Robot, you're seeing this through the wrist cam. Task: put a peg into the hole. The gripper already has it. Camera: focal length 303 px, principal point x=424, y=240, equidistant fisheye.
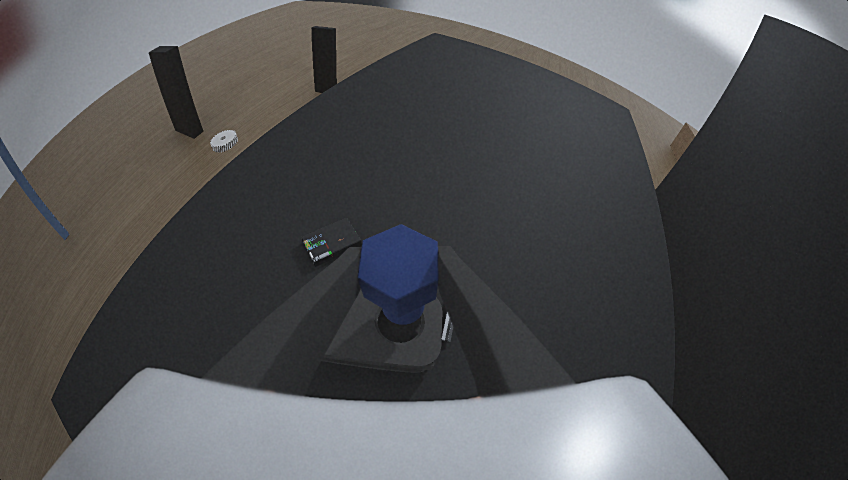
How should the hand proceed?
Tilt the peg's top 7° right, pivoting on its tip. Move the peg 6 mm closer to the camera. Then push it straight in.
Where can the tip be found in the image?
x=403, y=304
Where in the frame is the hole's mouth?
x=399, y=320
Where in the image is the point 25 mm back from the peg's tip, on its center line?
x=401, y=287
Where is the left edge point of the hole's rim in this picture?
x=378, y=316
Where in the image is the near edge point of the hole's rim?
x=396, y=341
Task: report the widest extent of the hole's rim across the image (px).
44
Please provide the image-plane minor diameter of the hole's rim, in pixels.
41
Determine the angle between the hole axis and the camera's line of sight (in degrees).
21
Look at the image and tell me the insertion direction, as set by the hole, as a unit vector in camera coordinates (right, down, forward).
[-0.13, 0.58, 0.80]
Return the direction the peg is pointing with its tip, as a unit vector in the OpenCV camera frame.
[-0.02, 0.59, 0.81]
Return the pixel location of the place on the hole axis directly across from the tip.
x=401, y=312
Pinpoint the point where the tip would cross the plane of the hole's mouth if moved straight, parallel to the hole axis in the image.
x=401, y=313
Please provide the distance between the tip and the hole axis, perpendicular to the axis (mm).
6
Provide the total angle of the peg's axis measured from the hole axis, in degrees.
7
